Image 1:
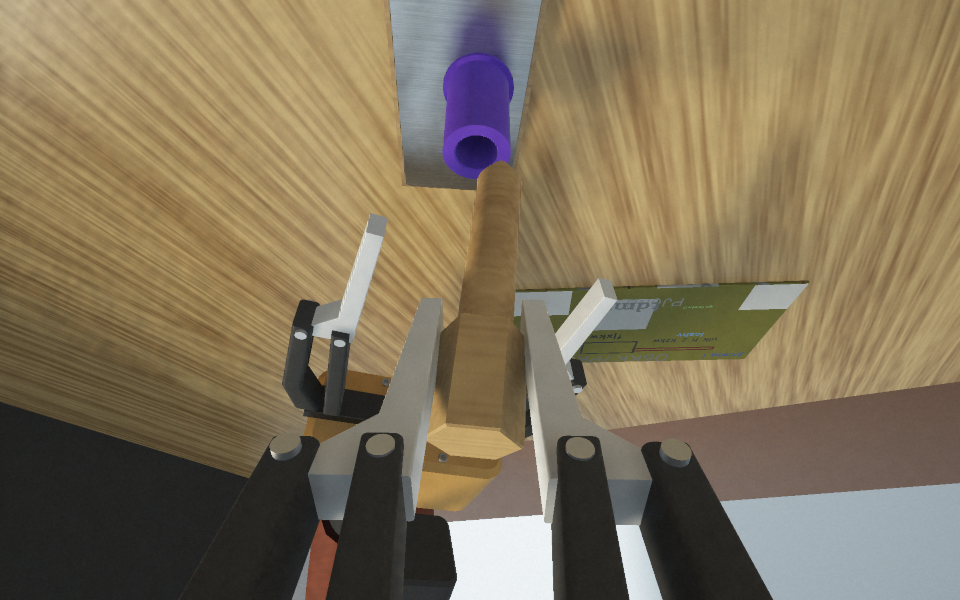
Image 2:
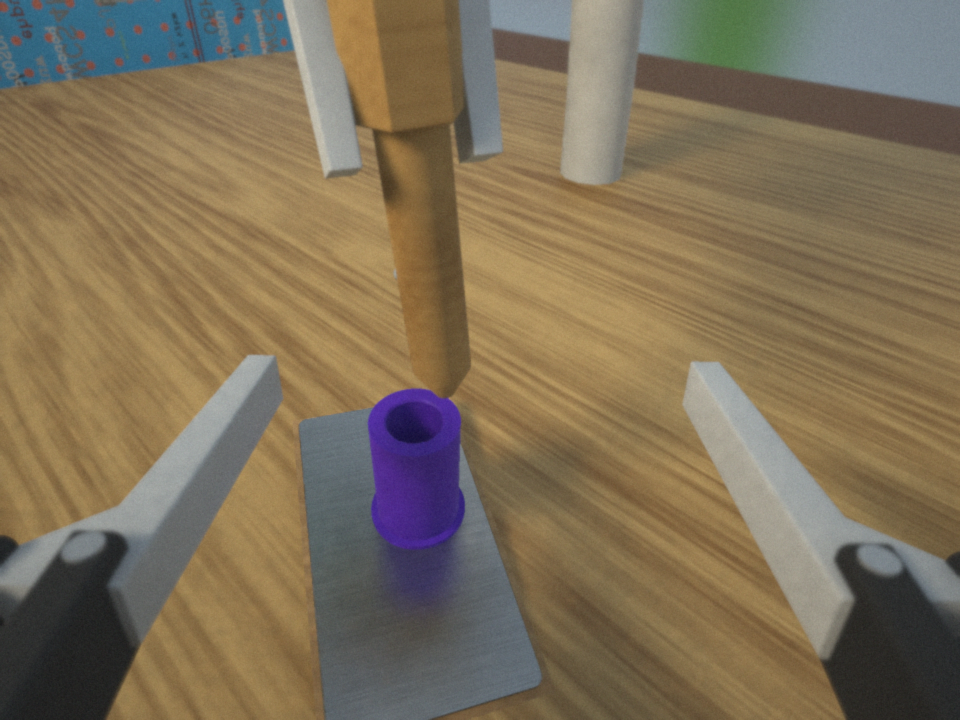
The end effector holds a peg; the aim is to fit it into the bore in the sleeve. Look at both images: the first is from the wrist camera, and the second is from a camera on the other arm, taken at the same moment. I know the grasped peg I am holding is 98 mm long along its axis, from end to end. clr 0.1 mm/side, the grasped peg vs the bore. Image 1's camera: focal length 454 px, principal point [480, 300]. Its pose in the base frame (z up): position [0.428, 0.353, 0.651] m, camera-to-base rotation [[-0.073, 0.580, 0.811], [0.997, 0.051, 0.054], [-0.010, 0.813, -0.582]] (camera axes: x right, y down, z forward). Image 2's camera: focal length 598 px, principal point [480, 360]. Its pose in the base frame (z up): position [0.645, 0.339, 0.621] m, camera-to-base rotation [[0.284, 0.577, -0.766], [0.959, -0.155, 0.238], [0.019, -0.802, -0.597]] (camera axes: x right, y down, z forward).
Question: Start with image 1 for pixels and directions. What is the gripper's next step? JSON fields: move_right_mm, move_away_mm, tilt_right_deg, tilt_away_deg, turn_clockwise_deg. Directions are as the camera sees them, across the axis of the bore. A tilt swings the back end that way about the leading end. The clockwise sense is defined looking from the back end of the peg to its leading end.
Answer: {"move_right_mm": -8.7, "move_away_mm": 0.6, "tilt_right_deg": 4, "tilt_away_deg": 5, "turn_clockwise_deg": 0}
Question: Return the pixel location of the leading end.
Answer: [501, 166]
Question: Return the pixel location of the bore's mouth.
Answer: [476, 153]
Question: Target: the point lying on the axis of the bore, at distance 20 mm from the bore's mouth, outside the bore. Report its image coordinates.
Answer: [475, 194]
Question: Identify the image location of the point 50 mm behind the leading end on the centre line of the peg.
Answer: [489, 277]
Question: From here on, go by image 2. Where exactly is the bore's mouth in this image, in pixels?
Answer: [414, 420]
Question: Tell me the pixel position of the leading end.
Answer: [445, 392]
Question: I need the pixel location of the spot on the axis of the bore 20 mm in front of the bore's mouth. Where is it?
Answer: [411, 363]
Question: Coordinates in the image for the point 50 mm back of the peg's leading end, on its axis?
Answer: [422, 211]
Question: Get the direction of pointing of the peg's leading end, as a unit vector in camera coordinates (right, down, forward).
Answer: [0.06, 0.79, 0.61]
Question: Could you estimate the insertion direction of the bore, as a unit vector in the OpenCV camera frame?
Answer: [-0.04, 0.76, 0.65]
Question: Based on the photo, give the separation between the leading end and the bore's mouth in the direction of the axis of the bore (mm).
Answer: 7.0 mm
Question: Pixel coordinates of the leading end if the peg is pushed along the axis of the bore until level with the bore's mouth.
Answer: [445, 411]
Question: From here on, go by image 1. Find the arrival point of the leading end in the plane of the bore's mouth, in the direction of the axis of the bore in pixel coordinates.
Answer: [500, 152]
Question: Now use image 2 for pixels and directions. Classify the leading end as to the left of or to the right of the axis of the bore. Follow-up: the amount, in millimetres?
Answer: Right, 8.1 mm
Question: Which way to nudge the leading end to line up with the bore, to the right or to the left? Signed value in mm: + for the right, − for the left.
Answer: -8.1
